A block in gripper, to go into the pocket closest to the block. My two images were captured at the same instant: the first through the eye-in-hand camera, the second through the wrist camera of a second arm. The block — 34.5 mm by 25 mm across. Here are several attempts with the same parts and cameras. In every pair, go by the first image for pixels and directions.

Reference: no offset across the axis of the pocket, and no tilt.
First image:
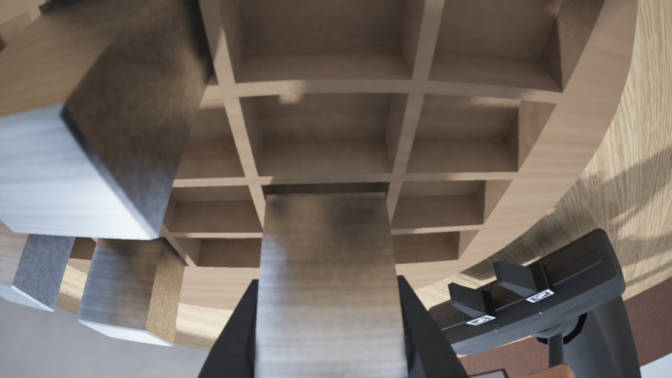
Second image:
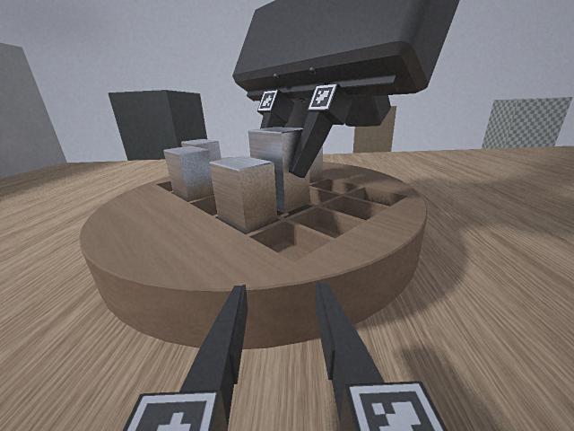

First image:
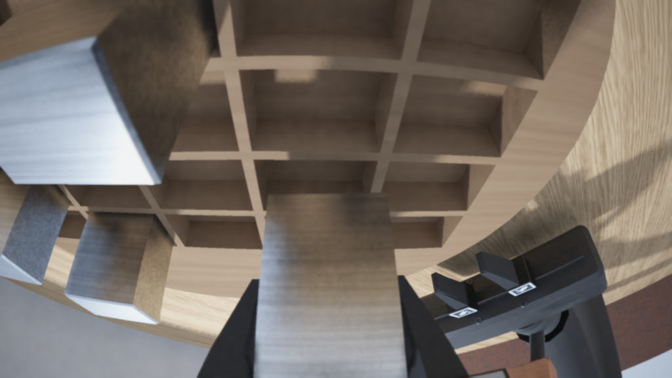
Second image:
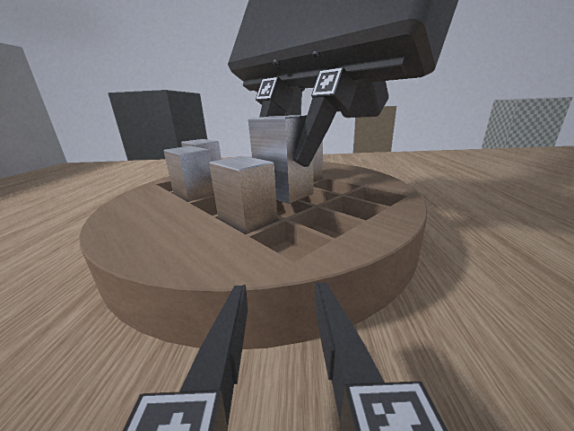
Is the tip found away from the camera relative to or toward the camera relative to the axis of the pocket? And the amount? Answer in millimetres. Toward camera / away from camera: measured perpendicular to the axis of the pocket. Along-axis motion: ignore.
1.1 mm away
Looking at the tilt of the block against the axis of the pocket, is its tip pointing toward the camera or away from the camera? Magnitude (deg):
0°
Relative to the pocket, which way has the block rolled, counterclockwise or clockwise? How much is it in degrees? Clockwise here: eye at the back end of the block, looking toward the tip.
3° counterclockwise
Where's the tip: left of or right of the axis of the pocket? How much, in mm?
4.1 mm right

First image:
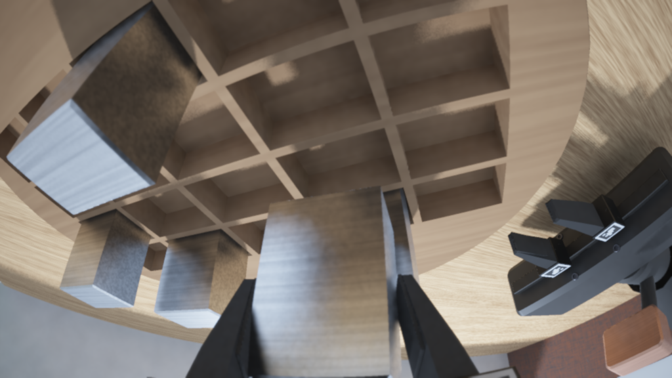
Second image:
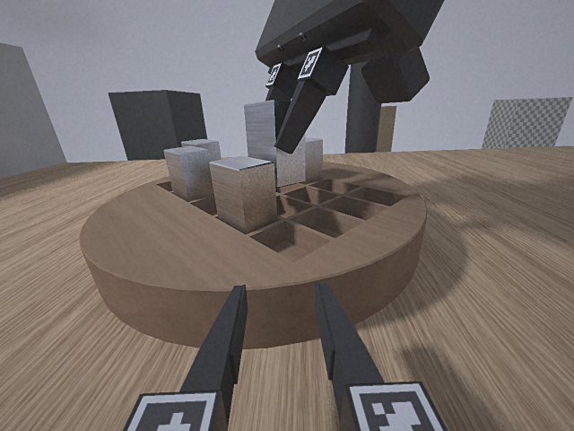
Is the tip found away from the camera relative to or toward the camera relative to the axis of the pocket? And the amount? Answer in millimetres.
1.8 mm away
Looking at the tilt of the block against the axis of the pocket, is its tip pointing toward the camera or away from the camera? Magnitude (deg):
2° away
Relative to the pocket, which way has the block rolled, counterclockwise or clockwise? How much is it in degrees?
3° clockwise
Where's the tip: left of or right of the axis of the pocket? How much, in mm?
3.0 mm left

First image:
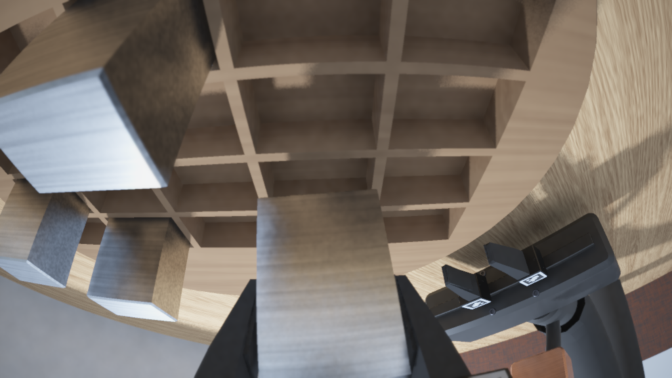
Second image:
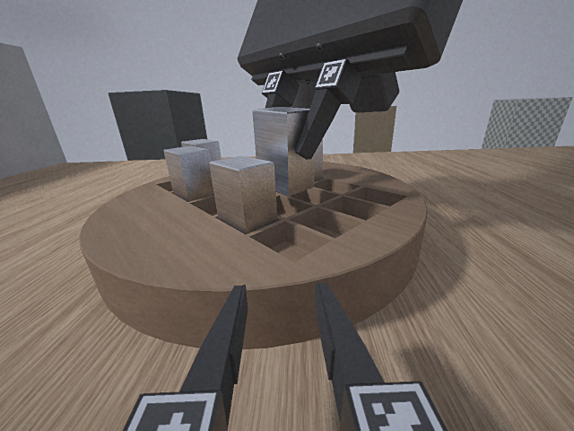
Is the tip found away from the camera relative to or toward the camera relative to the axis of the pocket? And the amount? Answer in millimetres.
4.2 mm toward
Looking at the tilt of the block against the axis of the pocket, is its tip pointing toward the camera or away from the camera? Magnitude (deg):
2° toward
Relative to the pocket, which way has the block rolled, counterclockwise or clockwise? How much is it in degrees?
1° clockwise
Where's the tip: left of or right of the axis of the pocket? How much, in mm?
0.0 mm

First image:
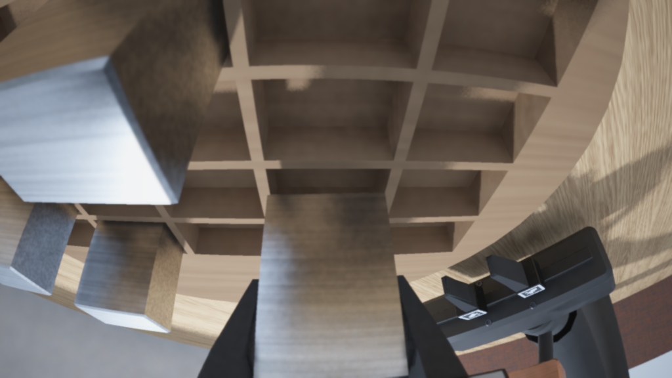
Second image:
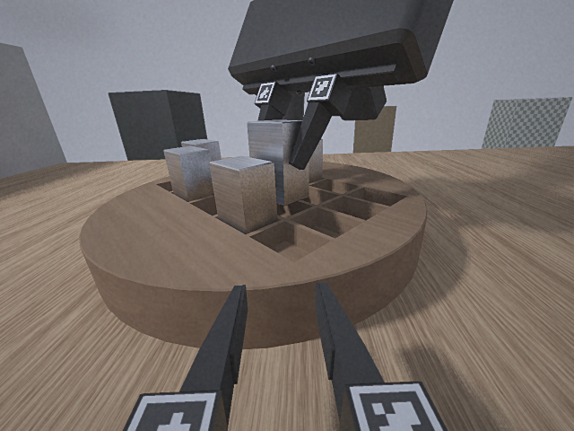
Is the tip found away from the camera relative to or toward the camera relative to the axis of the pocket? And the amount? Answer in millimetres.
0.9 mm away
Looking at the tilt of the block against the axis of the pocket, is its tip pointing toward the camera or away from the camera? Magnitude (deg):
2° away
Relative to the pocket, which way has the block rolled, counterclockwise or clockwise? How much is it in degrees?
2° counterclockwise
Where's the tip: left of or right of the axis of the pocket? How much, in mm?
0.5 mm left
